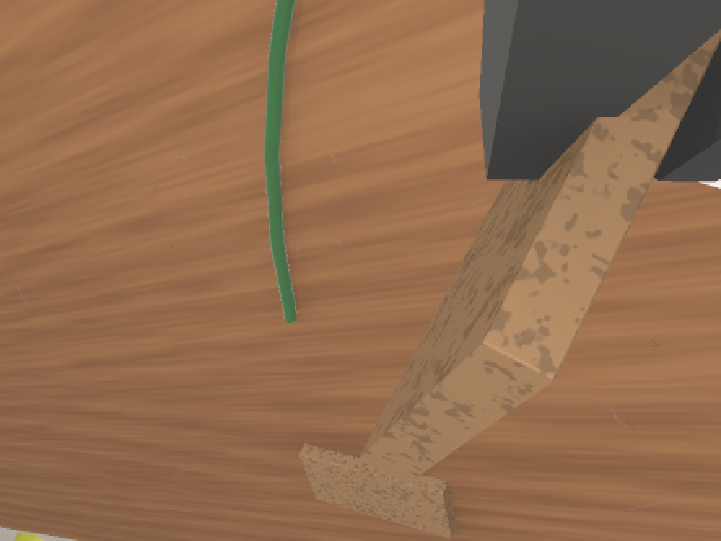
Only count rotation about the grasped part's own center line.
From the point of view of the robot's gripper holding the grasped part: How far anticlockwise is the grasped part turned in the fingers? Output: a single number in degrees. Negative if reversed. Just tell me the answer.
-29
